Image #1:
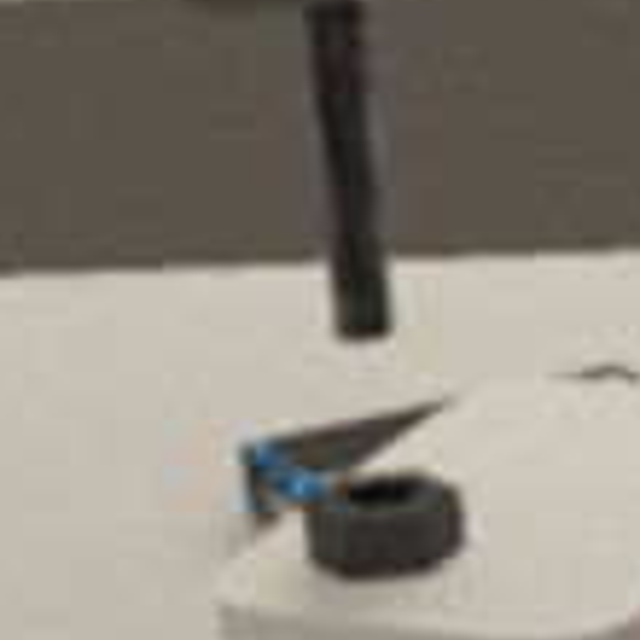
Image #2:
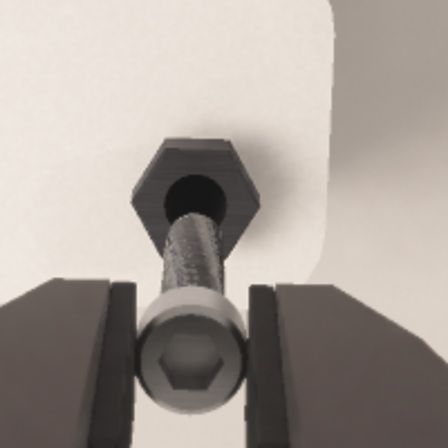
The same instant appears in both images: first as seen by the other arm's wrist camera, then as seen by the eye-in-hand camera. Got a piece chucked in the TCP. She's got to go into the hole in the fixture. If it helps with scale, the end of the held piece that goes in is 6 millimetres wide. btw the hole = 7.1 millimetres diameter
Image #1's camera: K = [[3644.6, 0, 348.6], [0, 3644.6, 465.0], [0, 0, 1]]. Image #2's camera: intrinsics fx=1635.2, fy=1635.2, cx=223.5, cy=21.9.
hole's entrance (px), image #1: (381,493)
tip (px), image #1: (365,335)
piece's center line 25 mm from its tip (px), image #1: (337,61)
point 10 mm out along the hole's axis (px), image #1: (370,389)
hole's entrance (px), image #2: (195,205)
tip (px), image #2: (194,240)
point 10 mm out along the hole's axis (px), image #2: (194,228)
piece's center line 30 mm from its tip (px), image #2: (191,335)
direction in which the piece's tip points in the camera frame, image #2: [-0.01, -0.13, 0.99]
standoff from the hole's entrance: 15.0 mm
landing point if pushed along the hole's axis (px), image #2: (195,205)
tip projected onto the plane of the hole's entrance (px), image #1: (381,493)
